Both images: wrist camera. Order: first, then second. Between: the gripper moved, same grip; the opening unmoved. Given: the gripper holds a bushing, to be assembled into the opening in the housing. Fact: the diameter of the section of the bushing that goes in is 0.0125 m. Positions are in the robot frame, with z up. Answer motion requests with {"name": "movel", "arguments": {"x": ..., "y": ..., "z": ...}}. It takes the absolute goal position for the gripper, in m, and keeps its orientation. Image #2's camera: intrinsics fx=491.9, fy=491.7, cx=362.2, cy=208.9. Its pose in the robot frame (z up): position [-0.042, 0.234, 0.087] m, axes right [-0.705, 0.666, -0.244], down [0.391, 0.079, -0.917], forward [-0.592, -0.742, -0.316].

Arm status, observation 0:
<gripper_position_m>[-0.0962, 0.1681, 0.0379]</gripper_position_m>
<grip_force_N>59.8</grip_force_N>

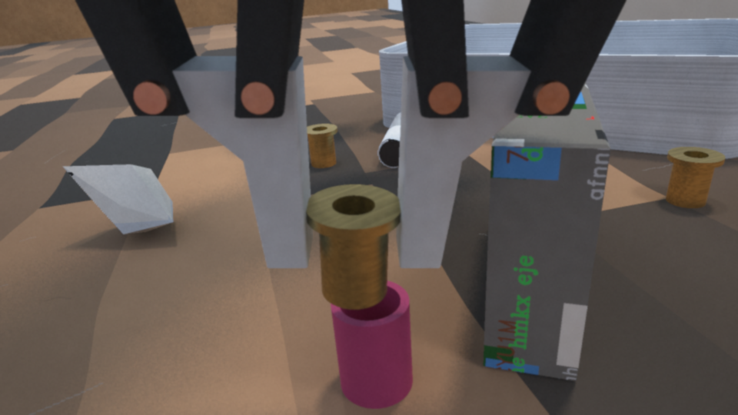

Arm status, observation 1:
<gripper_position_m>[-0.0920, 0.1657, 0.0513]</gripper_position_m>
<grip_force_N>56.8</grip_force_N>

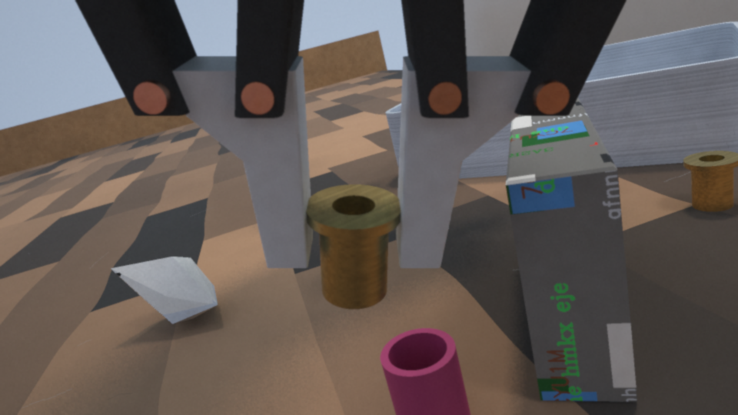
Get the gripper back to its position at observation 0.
{"name": "movel", "arguments": {"x": -0.0962, "y": 0.1681, "z": 0.0379}}

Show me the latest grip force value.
56.8 N

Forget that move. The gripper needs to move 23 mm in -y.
{"name": "movel", "arguments": {"x": -0.0920, "y": 0.1427, "z": 0.0513}}
